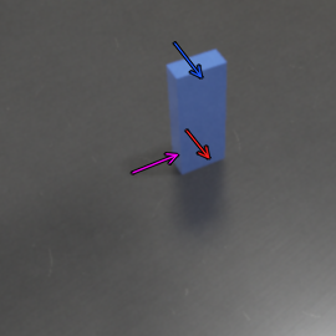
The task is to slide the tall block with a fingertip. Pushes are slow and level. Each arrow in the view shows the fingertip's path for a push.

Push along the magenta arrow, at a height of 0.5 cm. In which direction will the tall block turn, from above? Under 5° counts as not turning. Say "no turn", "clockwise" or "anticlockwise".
clockwise
